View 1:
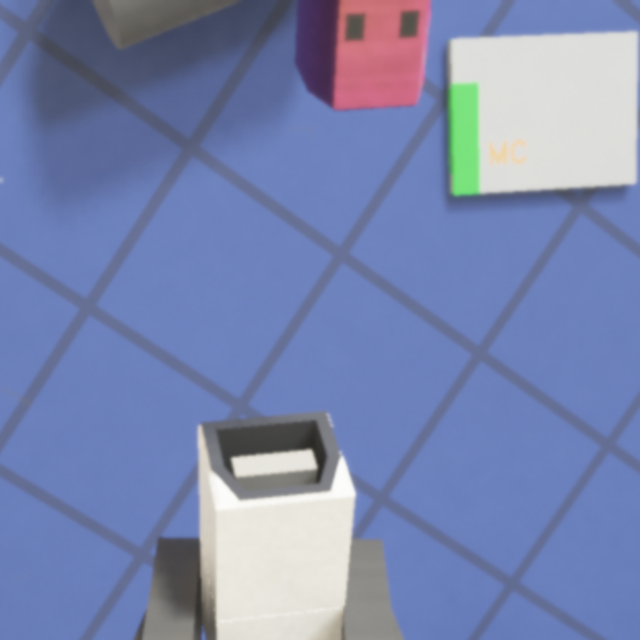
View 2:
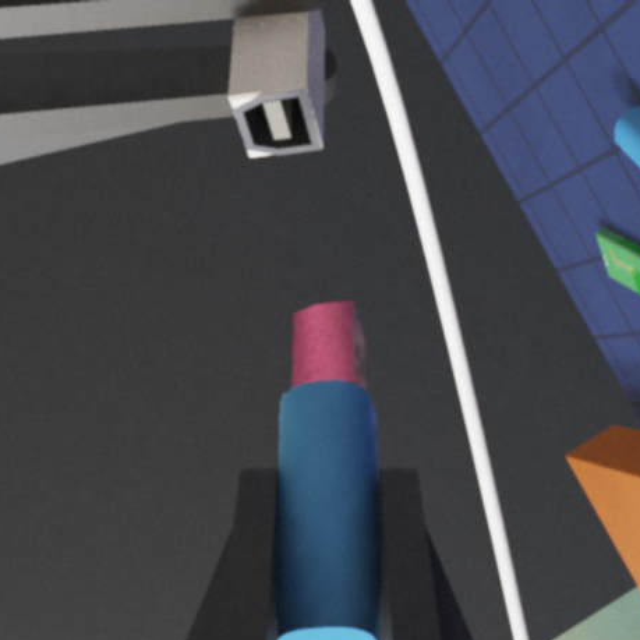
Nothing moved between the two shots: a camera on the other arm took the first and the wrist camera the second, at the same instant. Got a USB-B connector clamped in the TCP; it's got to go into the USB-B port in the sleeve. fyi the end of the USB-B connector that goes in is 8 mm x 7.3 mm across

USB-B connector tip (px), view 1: (362, 86)
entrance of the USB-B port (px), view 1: (274, 455)
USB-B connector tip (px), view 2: (328, 322)
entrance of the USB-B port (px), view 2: (276, 124)
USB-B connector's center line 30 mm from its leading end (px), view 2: (329, 552)
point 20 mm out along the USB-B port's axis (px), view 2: (271, 244)
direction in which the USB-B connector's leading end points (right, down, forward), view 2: [-0.01, -0.85, 0.53]
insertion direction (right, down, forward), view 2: [0.00, -0.85, 0.53]
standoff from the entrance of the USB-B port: 27.5 mm
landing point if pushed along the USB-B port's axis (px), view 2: (330, 154)
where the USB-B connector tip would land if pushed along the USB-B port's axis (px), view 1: (338, 402)

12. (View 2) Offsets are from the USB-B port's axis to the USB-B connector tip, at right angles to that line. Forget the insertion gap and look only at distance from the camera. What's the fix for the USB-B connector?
Move it toward the camera.

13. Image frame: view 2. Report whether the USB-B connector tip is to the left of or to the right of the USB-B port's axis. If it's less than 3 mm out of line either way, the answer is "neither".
right

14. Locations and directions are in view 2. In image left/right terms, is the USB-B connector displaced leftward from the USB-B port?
No
